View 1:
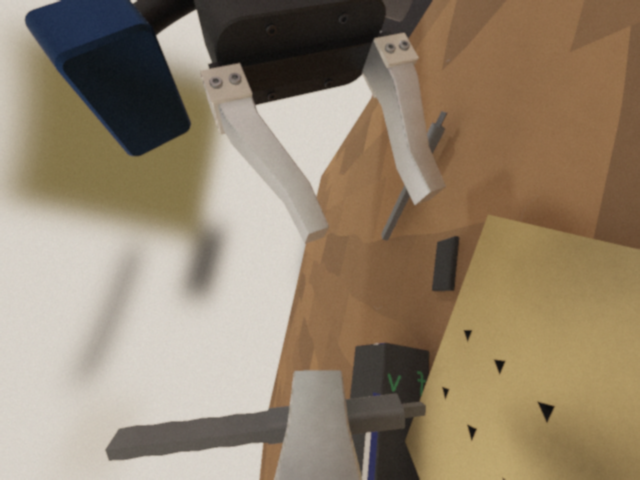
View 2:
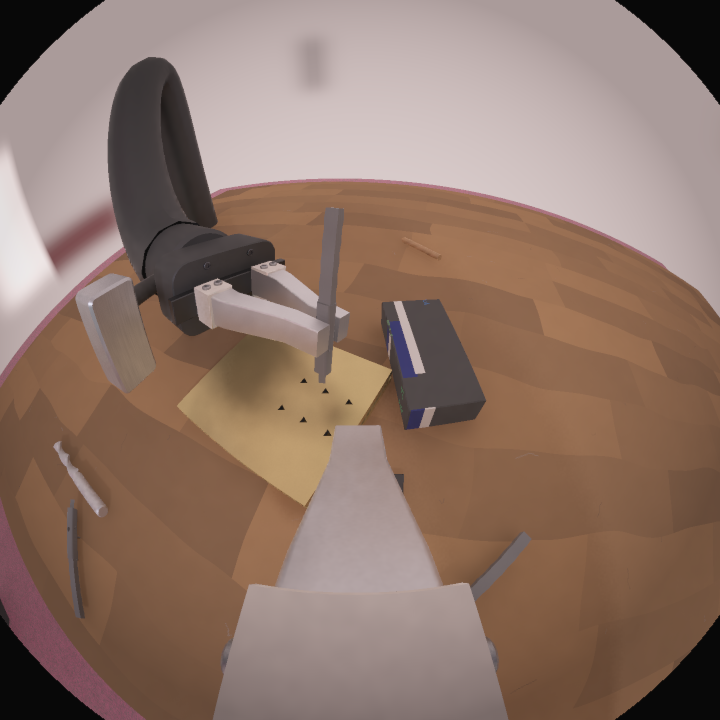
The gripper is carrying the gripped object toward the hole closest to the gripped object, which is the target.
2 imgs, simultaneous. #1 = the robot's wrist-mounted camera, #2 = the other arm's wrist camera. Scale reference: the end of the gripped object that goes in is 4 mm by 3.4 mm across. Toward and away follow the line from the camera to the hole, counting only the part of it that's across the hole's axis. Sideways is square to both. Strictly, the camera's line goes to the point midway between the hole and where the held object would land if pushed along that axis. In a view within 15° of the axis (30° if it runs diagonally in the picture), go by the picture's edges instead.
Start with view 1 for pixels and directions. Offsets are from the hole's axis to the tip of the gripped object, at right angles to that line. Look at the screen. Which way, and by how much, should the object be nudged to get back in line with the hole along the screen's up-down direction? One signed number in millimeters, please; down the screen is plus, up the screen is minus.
+4.5 mm

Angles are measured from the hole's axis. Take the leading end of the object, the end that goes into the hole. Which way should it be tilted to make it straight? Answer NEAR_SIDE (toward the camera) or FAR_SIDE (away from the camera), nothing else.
FAR_SIDE

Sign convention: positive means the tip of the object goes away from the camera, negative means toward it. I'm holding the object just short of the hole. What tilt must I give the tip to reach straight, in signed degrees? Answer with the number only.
11

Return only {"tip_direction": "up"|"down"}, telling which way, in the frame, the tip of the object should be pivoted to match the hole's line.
{"tip_direction": "down"}

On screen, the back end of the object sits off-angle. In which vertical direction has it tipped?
Down
